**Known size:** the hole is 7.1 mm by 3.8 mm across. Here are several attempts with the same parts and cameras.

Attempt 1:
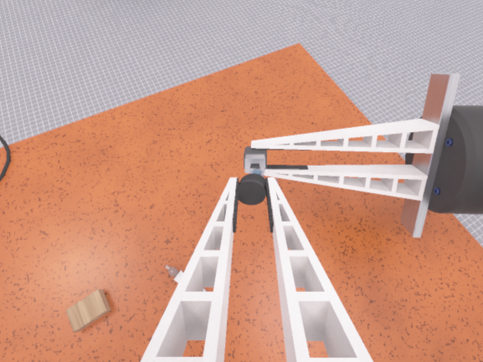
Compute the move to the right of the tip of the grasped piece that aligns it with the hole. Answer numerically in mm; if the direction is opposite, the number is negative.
-2.1
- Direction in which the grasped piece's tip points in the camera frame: [0.13, -0.22, 0.97]

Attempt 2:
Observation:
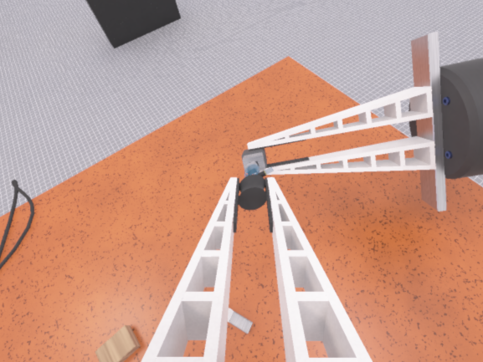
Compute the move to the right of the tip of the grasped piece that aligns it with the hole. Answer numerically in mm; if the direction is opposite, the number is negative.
1.1
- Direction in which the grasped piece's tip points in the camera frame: [0.01, -0.40, 0.92]

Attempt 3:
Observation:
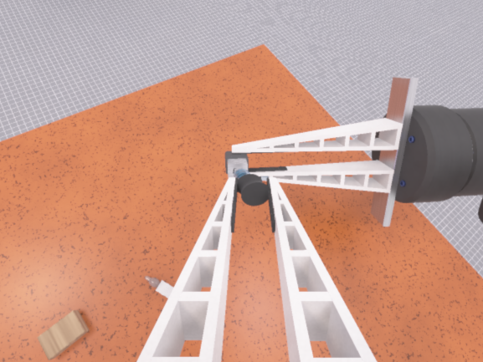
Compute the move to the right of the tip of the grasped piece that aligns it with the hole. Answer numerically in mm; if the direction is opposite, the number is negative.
-0.5
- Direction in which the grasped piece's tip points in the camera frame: [-0.23, -0.25, 0.94]

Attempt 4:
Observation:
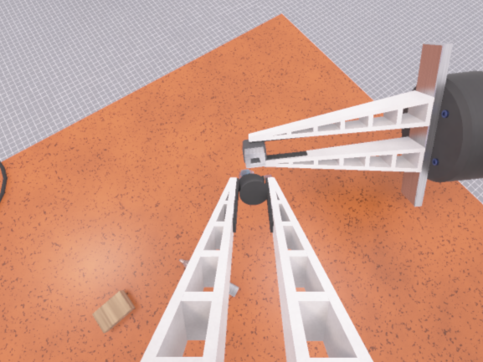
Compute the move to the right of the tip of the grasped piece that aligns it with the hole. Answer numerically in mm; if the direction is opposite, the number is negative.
7.4
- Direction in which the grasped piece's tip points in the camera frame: [-0.12, -0.22, 0.97]

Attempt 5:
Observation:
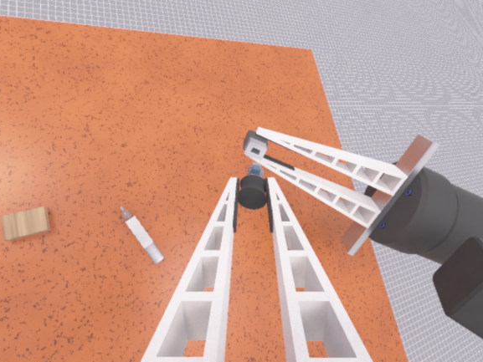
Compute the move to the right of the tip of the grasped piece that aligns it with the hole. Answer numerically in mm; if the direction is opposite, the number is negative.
0.0
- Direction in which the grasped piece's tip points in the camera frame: [0.09, -0.39, 0.91]
